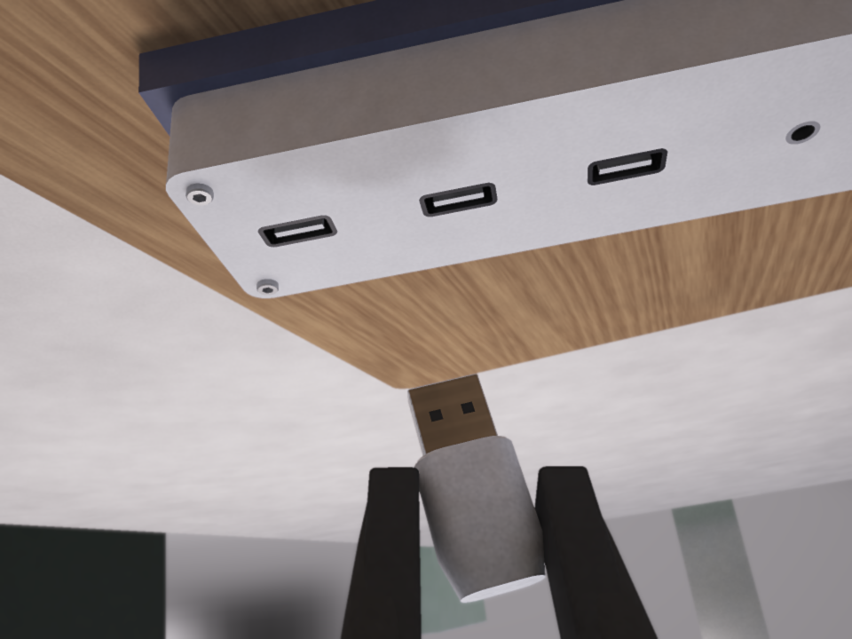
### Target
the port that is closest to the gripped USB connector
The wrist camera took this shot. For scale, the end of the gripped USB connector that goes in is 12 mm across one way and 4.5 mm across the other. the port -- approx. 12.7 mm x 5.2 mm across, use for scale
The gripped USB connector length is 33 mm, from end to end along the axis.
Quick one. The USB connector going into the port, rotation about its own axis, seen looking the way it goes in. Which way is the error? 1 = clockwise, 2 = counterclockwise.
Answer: 1
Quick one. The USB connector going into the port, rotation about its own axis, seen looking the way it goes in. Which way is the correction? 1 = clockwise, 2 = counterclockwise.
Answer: 2
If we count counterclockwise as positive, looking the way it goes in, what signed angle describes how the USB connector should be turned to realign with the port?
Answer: 11°
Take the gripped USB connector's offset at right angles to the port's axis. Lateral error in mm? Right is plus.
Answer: -8 mm
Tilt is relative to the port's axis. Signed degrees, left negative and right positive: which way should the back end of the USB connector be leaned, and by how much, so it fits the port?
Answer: -9°
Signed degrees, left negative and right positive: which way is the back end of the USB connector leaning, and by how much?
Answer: +9°
